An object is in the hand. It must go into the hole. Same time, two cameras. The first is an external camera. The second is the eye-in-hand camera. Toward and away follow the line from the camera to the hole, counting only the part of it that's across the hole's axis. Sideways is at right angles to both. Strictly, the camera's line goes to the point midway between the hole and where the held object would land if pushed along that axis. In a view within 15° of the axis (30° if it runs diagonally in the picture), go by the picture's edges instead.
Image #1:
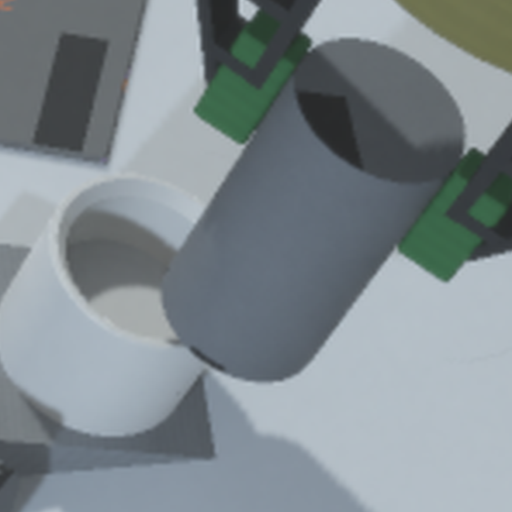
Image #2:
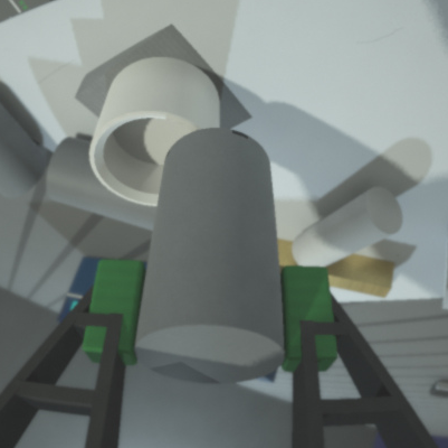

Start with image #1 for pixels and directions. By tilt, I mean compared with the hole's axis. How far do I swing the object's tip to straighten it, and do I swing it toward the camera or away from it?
3°, away from the camera
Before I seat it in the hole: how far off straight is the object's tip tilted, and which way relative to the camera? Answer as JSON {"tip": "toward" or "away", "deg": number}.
{"tip": "toward", "deg": 3}
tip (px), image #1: [240, 312]
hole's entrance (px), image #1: [151, 259]
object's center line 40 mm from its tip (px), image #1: [351, 151]
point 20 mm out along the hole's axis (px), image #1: [200, 186]
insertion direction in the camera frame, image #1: [-0.30, 0.49, 0.82]
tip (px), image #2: [217, 171]
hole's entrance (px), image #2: [153, 164]
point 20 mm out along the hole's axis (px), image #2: [144, 226]
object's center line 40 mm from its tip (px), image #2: [211, 312]
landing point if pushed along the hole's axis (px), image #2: [217, 165]
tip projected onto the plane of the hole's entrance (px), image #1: [235, 319]
